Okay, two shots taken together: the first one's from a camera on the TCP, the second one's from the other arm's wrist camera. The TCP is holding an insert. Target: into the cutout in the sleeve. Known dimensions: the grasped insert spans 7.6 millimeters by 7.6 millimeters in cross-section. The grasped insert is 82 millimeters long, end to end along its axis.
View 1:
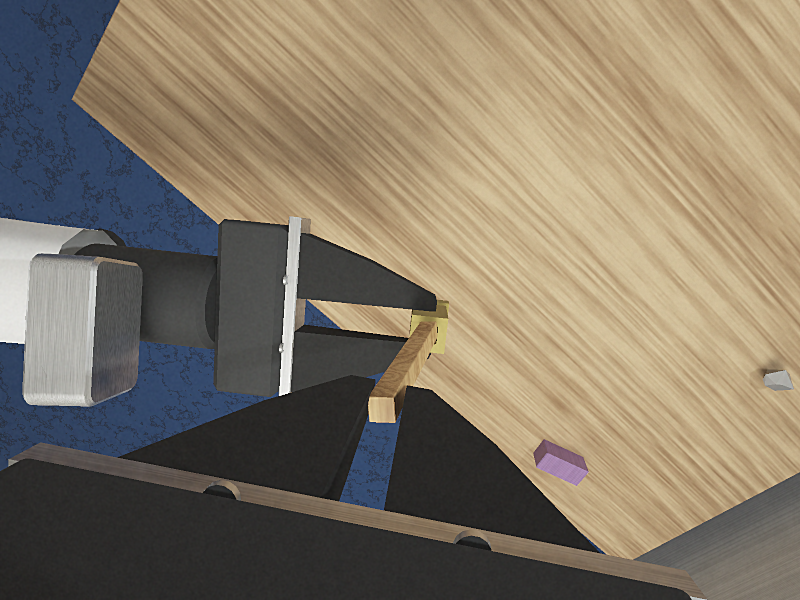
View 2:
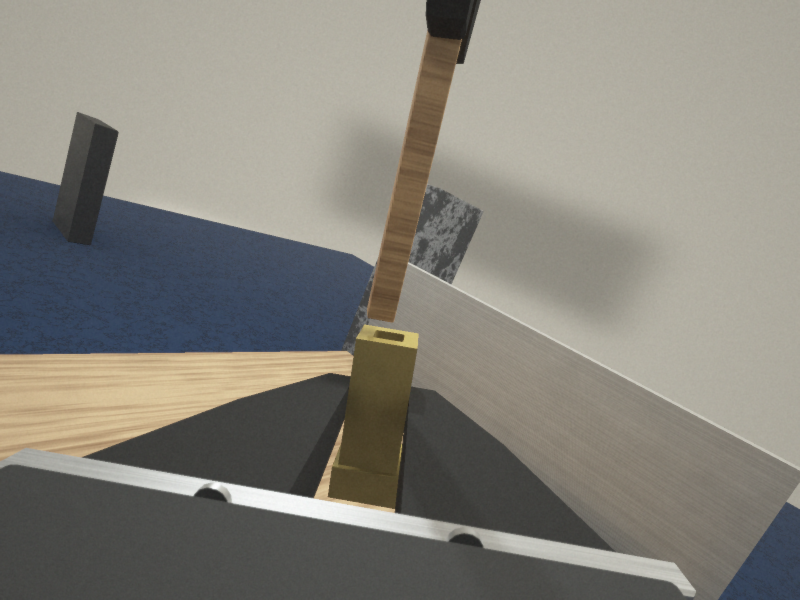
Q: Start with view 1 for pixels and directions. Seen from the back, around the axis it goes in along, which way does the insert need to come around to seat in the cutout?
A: Clockwise

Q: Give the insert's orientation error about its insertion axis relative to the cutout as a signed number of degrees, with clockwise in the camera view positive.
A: -10°

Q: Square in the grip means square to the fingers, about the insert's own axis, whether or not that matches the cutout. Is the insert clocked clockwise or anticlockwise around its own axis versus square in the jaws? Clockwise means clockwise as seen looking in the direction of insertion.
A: Anticlockwise

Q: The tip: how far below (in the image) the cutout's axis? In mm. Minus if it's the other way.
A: -3

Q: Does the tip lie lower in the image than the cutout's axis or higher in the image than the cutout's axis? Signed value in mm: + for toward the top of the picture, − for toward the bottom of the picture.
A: 3

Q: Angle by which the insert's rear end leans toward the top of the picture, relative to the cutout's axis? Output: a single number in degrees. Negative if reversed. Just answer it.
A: -4

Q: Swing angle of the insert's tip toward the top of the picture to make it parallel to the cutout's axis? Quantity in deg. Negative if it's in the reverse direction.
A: -4

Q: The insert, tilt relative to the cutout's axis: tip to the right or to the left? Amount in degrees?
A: Right, 8°

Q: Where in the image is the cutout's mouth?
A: (428, 334)

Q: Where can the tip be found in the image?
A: (428, 329)

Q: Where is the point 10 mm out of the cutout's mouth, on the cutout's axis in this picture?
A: (427, 339)

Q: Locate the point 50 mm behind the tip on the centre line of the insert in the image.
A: (405, 369)

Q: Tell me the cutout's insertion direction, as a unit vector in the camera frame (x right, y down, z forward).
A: [0.08, -0.16, 0.98]

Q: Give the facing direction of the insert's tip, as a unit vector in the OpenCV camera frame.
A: [0.22, -0.22, 0.95]

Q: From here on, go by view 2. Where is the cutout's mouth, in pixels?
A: (389, 335)

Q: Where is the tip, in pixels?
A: (380, 315)

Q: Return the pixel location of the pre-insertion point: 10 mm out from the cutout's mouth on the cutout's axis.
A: (394, 302)

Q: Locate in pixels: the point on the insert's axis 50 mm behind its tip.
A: (421, 132)

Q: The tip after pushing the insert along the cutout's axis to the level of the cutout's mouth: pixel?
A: (377, 333)

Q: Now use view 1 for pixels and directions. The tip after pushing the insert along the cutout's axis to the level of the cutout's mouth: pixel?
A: (428, 327)
